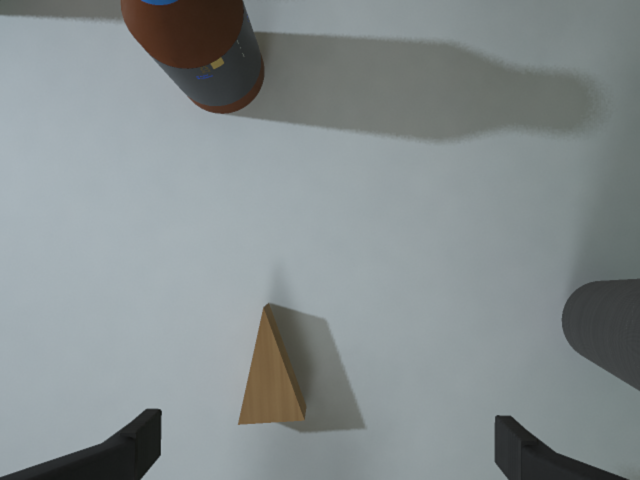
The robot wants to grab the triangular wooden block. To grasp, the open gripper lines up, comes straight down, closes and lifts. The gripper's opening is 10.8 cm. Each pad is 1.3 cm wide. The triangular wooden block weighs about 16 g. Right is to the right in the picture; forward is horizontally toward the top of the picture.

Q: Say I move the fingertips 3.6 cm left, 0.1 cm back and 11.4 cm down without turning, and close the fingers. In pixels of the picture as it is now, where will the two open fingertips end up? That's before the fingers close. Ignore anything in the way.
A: (171, 355) and (358, 358)

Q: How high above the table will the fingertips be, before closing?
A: 1.2 cm

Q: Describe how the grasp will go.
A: It's held firmly, and lifts cleanly.

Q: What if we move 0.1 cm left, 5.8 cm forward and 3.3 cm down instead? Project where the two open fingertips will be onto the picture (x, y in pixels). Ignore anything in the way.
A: (191, 255) and (461, 258)

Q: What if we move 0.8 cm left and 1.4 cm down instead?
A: (154, 417) and (458, 422)

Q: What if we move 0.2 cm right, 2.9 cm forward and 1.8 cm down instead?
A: (186, 334) and (481, 338)

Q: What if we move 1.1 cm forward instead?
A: (162, 398) and (493, 404)

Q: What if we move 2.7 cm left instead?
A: (79, 431) and (409, 438)

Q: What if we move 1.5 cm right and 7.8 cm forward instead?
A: (208, 193) and (537, 196)

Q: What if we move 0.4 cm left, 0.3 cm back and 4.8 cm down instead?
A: (192, 396) and (443, 400)

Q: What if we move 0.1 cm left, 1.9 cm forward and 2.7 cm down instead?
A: (183, 355) and (465, 360)
